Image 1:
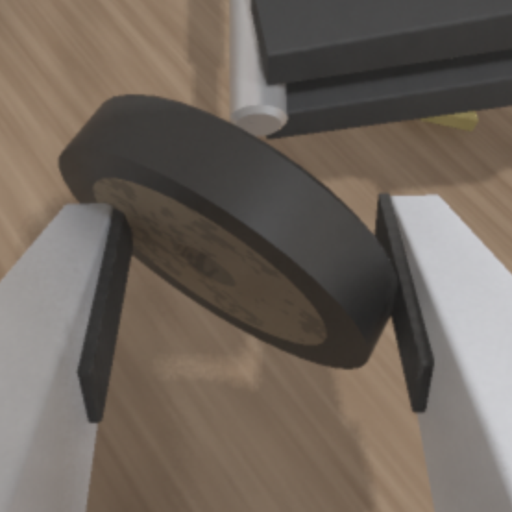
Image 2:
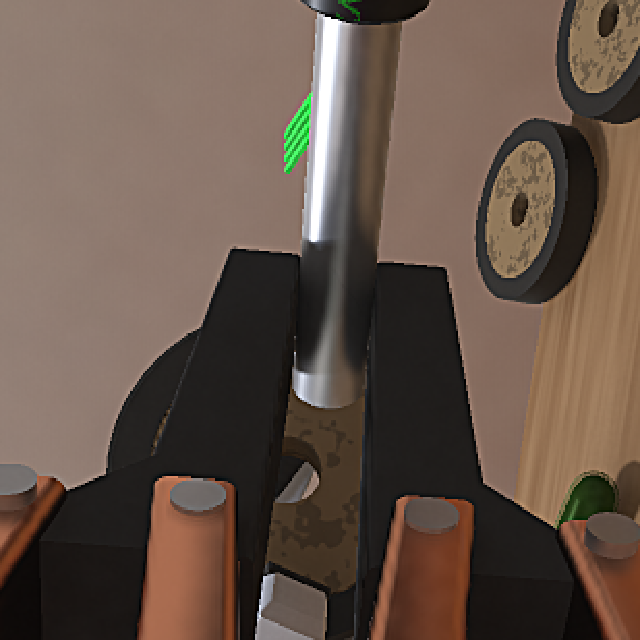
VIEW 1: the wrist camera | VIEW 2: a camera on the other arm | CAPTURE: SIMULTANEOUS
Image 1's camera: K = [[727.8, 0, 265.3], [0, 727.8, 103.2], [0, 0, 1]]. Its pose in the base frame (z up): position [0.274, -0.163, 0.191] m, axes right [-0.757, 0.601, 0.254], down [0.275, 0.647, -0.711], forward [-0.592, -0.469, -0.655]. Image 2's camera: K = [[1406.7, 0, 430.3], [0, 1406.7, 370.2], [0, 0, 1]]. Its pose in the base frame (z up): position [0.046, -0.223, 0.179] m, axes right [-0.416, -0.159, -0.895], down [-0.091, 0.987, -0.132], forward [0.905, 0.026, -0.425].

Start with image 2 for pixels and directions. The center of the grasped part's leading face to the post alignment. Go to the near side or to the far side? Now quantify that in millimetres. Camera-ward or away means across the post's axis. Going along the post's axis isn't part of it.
near side, 2.6 mm

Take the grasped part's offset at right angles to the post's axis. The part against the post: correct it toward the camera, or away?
toward the camera

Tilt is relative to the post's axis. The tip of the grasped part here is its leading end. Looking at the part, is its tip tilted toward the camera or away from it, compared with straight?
toward
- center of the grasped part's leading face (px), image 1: [242, 209]
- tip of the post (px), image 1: [258, 125]
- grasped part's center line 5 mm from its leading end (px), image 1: [223, 239]
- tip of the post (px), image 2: [327, 391]
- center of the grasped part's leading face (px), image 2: [286, 469]
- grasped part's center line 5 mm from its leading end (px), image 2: [286, 479]
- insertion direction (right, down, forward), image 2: [0.11, -0.79, -0.60]
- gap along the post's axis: 15.8 mm
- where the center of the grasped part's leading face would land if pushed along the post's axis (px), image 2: [292, 375]
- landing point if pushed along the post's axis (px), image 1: [241, 110]
